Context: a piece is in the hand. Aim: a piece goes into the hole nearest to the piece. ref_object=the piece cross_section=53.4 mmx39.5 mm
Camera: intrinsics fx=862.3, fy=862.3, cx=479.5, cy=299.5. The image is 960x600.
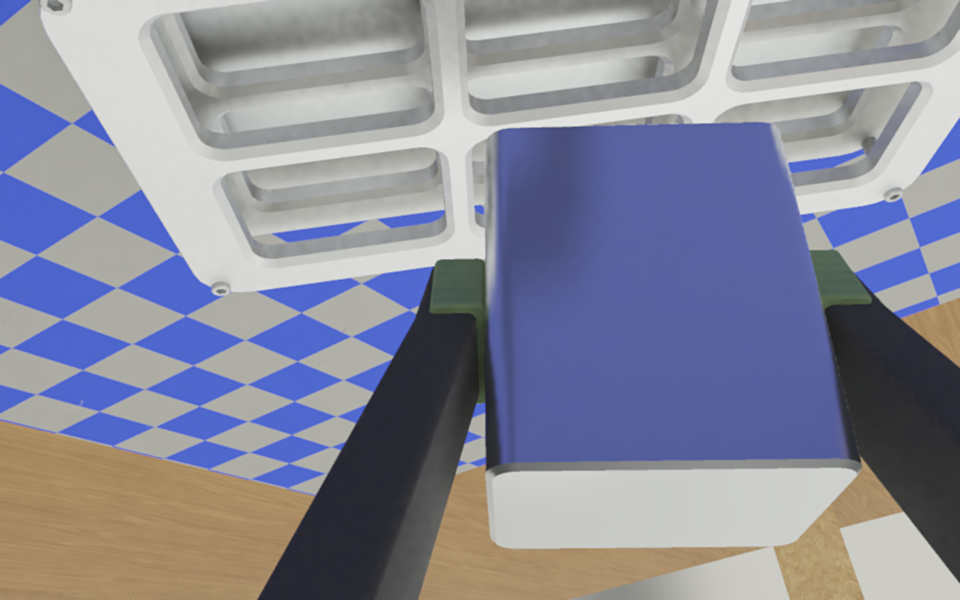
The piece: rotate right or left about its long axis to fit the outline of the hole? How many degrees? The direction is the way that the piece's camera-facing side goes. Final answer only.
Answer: 0 degrees
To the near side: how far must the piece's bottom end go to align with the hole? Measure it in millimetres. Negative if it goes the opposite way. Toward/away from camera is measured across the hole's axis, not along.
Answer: -1.8
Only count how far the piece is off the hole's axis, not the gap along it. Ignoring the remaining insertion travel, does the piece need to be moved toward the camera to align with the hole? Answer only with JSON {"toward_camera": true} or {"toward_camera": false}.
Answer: {"toward_camera": false}
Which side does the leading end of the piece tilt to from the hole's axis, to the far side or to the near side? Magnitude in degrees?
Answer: 5 degrees to the far side
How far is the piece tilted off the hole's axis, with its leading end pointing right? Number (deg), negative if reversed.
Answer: 7
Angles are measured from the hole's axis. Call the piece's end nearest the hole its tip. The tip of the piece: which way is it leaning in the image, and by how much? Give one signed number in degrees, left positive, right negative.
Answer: -7°
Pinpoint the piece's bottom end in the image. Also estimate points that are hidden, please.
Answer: (622, 191)
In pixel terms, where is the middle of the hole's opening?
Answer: (592, 45)
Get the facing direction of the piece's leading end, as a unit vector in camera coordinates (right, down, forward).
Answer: [0.00, -0.85, 0.53]
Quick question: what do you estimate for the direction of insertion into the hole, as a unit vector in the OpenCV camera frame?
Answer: [-0.15, -0.86, 0.48]
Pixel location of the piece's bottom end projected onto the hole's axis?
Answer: (635, 192)
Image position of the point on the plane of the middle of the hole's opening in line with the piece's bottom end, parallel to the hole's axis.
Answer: (580, 43)
